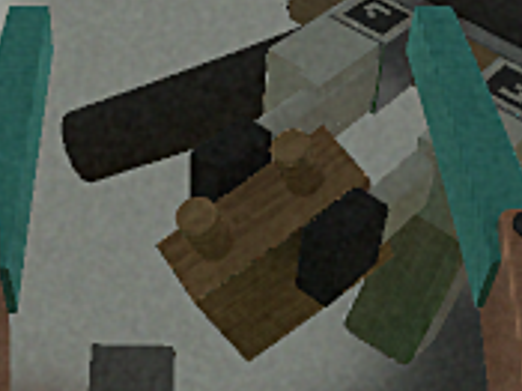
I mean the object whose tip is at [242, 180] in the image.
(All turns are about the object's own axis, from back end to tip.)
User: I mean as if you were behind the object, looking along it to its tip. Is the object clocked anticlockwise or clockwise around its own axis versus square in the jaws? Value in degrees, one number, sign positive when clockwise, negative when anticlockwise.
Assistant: -16

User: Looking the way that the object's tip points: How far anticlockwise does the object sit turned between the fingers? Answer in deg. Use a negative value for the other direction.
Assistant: 16

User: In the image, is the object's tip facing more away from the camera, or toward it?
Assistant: Toward

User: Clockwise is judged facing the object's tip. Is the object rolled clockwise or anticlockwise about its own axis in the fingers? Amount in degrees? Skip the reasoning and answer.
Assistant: 16° clockwise

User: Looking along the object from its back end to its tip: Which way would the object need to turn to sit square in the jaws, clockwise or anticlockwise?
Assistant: Clockwise
